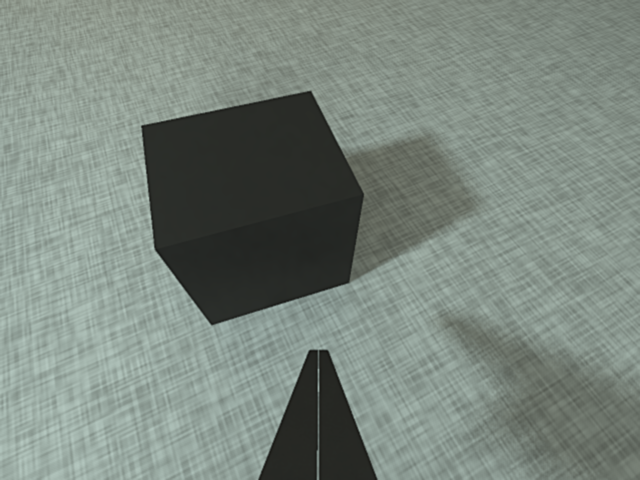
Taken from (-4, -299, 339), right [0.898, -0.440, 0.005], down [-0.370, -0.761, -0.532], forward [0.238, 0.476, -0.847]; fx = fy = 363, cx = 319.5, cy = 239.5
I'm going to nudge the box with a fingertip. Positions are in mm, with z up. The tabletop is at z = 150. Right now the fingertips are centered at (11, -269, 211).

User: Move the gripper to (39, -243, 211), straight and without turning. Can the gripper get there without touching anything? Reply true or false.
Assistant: true

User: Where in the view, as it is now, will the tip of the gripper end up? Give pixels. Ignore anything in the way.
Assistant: (354, 262)
